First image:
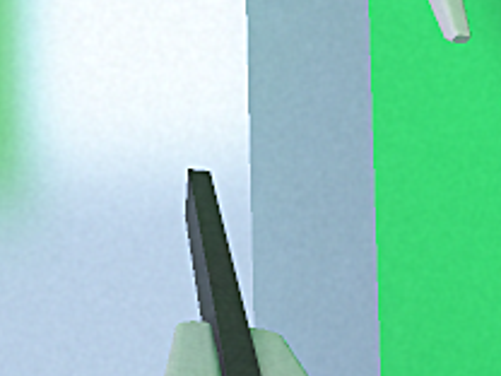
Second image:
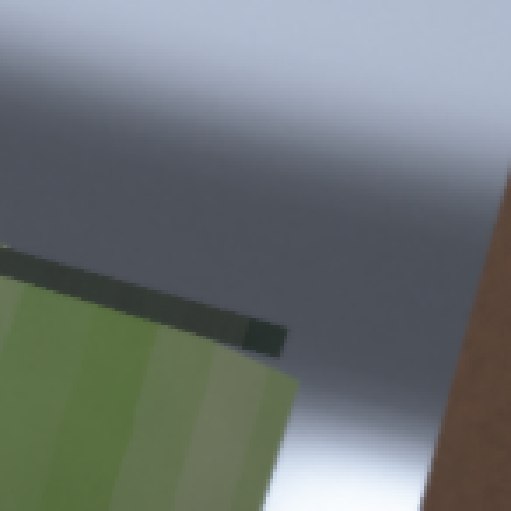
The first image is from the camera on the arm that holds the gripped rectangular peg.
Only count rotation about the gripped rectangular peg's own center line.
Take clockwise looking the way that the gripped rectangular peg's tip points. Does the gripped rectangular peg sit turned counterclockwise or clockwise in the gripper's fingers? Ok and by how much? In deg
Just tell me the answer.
0°
